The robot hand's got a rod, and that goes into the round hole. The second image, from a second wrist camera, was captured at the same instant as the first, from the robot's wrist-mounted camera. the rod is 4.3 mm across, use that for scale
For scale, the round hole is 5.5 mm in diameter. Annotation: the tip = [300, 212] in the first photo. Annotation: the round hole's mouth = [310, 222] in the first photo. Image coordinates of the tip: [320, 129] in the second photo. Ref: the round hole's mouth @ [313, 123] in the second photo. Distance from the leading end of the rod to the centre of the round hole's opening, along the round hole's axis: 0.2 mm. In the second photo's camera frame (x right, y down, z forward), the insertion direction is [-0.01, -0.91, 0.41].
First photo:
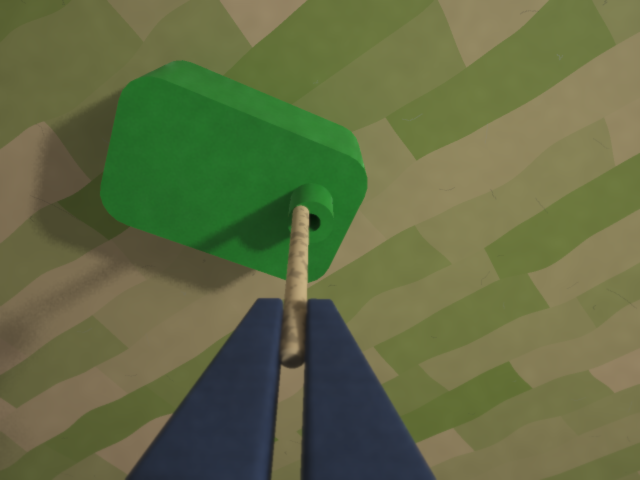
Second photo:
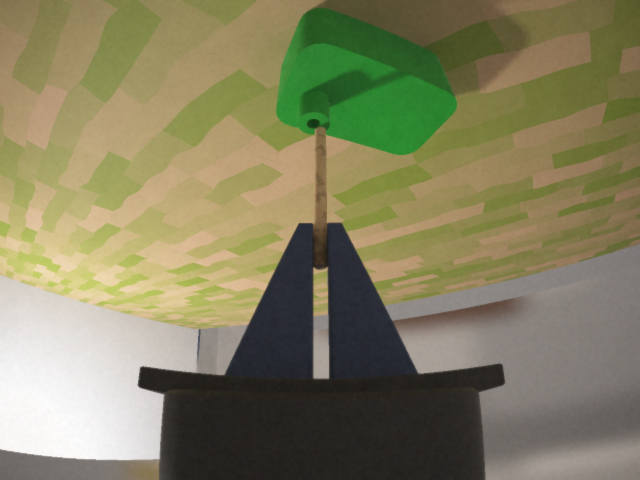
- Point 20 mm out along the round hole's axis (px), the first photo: [309, 260]
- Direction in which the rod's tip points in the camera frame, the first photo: [-0.01, -0.47, 0.88]
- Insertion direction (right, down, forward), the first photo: [0.00, -0.47, 0.88]
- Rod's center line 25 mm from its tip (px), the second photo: [320, 181]
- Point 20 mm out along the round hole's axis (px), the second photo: [313, 164]
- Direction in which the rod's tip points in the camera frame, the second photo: [0.00, -0.91, 0.41]
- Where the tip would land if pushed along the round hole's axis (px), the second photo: [320, 129]
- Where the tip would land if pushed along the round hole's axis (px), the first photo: [301, 211]
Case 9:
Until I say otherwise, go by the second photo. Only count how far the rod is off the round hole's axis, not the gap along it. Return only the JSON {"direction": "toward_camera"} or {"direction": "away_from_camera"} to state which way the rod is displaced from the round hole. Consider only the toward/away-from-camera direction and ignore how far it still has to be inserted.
{"direction": "away_from_camera"}
